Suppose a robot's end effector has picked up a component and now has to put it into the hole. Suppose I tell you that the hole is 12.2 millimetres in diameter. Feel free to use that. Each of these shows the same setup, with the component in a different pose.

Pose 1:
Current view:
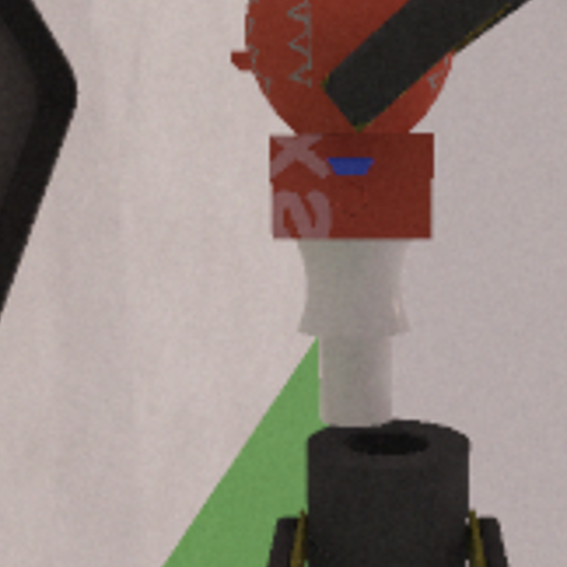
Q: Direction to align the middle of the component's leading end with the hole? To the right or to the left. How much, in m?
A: Right, 0.0046 m
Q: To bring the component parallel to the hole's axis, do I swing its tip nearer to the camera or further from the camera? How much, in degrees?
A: Further, 4°
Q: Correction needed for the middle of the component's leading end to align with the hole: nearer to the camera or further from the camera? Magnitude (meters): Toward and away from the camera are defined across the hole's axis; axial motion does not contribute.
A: Further, 0.0001 m
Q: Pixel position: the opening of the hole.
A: (387, 441)

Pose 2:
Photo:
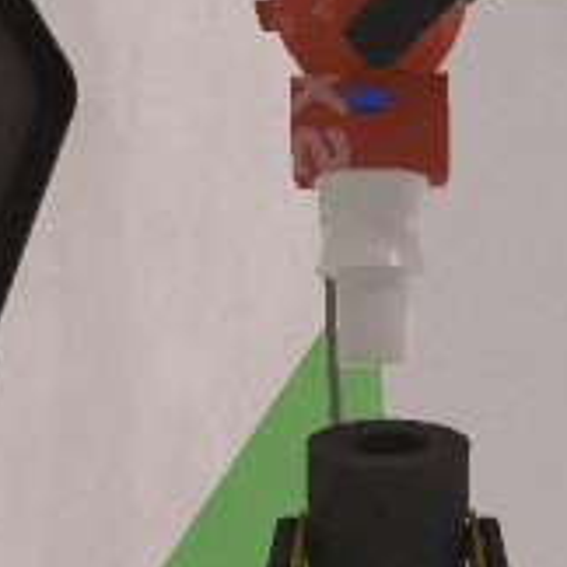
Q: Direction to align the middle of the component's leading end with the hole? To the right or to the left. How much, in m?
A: Right, 0.0020 m
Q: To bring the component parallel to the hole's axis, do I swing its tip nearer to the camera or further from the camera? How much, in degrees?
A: Further, 14°
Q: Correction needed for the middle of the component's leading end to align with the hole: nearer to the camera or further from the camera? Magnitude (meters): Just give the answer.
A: Nearer, 0.0001 m
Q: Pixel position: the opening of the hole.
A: (387, 441)

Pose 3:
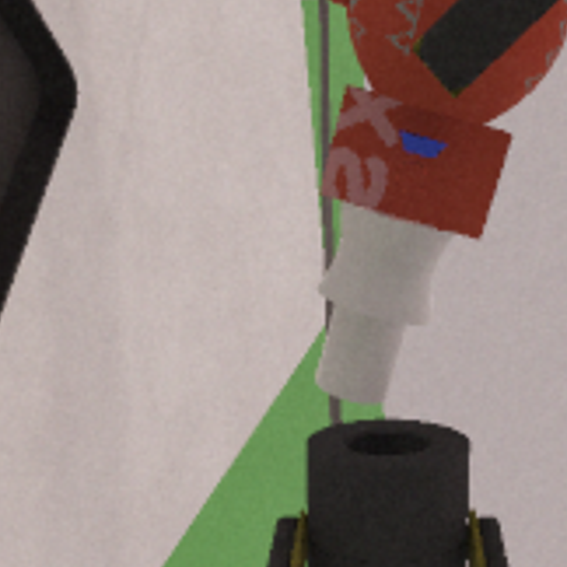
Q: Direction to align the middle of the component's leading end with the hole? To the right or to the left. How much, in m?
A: Right, 0.0054 m
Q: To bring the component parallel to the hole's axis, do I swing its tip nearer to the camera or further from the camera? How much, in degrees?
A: Nearer, 4°
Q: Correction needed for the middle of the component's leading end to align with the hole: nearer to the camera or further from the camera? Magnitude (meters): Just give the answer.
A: Further, 0.0016 m
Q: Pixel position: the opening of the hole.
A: (387, 441)

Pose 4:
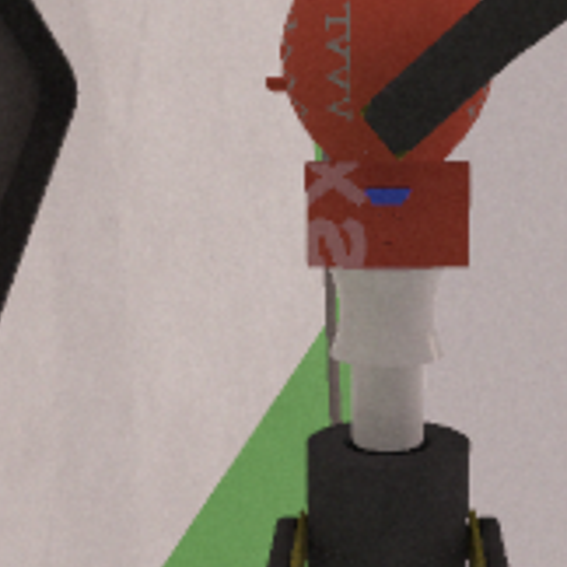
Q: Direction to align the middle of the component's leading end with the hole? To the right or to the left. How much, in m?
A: 0.0000 m
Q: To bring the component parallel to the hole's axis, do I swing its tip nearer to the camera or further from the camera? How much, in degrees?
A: 0°
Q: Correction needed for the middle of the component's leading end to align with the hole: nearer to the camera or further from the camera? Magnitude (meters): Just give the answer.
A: 0.0000 m
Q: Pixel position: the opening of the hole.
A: (387, 441)

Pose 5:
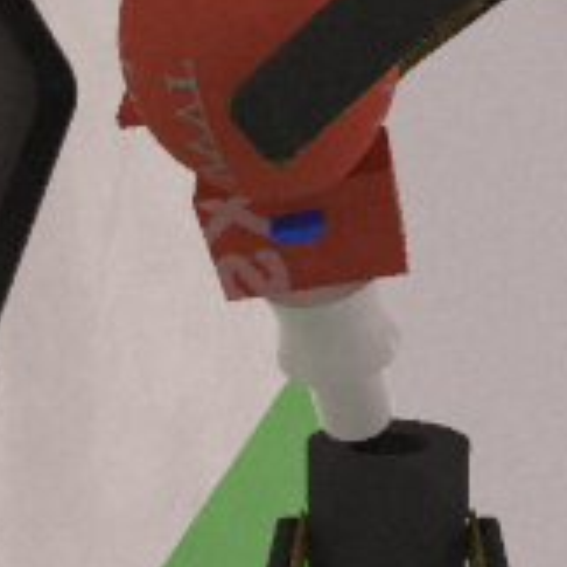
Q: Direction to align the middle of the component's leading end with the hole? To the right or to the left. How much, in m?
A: Right, 0.0044 m
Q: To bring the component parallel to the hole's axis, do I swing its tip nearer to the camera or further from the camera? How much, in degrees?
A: Nearer, 29°
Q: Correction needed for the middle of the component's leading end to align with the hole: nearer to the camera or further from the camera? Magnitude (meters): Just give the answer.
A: Further, 0.0059 m
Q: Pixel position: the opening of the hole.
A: (387, 441)

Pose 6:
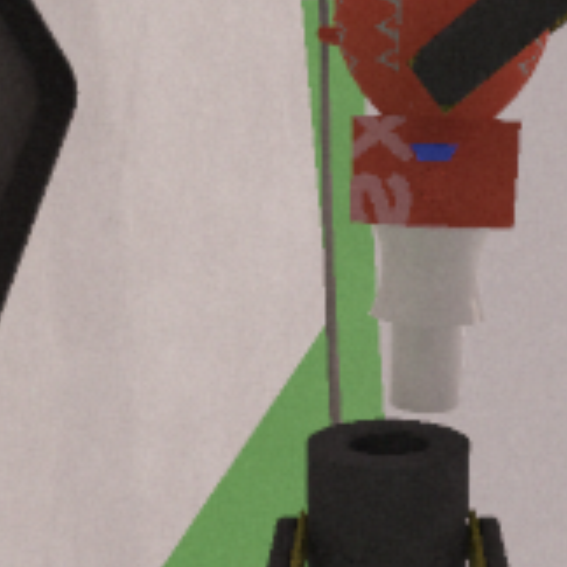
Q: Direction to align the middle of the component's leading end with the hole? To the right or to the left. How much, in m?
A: Left, 0.0054 m
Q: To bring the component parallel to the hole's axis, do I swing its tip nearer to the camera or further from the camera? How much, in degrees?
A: Nearer, 1°
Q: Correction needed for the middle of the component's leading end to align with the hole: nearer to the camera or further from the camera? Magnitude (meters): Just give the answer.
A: Nearer, 0.0004 m
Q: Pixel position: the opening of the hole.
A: (387, 441)

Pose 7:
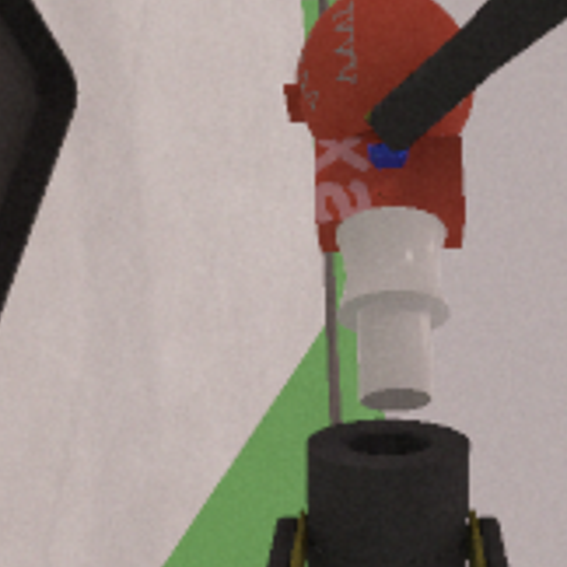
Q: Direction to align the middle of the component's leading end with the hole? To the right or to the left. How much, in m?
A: Left, 0.0012 m
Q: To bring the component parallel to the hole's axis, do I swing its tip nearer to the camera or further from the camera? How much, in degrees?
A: Further, 34°
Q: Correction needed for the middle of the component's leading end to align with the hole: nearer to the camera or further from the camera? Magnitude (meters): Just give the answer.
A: Further, 0.0042 m
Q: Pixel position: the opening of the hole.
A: (387, 441)

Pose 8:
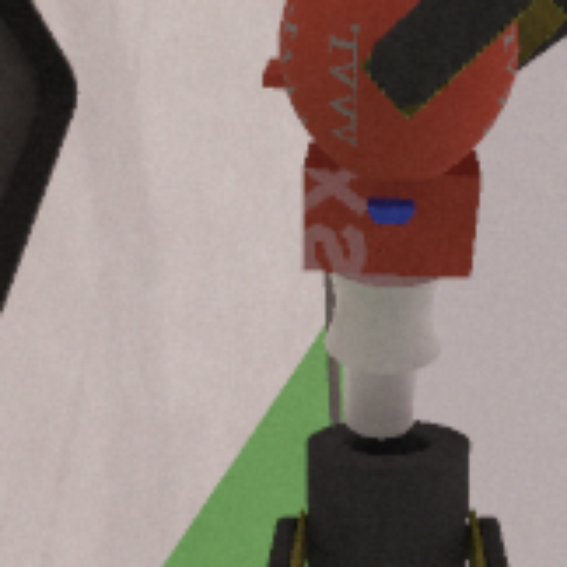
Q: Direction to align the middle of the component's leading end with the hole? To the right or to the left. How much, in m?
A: Right, 0.0013 m
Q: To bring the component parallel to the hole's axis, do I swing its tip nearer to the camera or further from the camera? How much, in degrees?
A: Nearer, 19°
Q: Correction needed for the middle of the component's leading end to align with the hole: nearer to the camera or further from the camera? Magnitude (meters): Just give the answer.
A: Nearer, 0.0028 m
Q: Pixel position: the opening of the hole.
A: (387, 441)
